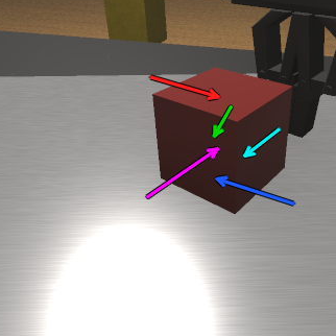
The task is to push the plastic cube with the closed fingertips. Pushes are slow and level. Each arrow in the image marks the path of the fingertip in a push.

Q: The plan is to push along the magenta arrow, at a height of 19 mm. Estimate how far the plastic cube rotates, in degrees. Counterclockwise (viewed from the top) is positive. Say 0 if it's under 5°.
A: 0
